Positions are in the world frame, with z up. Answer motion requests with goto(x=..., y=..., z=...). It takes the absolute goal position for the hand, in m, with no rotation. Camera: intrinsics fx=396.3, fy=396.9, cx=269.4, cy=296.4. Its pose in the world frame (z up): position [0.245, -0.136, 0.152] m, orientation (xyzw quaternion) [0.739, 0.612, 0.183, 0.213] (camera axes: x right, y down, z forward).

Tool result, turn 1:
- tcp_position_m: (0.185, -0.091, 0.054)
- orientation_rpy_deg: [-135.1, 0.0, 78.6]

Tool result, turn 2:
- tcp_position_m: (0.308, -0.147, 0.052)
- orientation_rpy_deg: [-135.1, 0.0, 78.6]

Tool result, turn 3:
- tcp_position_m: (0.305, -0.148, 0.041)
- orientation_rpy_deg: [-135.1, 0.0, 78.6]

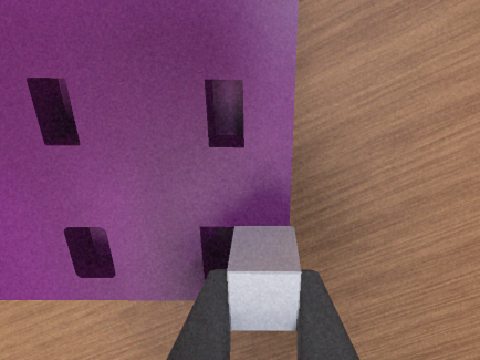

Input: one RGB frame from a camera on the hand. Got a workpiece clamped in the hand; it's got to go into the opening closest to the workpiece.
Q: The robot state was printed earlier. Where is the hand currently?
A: (0.305, -0.148, 0.041)

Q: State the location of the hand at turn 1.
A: (0.185, -0.091, 0.054)

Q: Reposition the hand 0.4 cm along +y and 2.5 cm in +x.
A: goto(x=0.330, y=-0.144, z=0.041)

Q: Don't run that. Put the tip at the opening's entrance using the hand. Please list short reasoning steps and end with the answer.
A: Now at (0.305, -0.148, 0.041)
Move by (-0.001, -0.012, 0.000)
x: 0.305 - 0.001 = 0.304
y: -0.148 - 0.012 = -0.160
z: 0.041 + 0.000 = 0.041
Answer: goto(x=0.304, y=-0.160, z=0.041)
